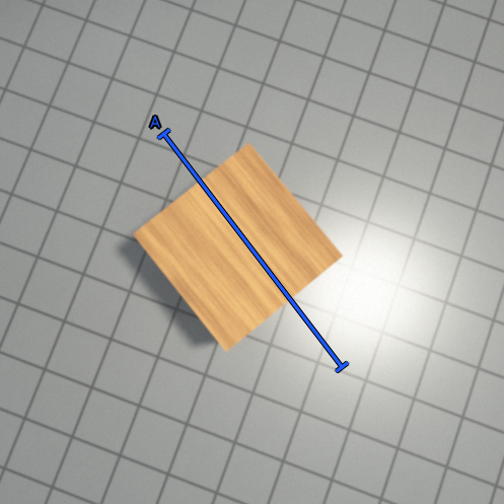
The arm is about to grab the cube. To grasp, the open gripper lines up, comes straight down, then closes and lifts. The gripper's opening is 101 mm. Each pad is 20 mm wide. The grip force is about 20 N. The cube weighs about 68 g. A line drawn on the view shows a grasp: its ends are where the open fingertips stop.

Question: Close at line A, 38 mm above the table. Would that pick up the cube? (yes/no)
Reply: yes
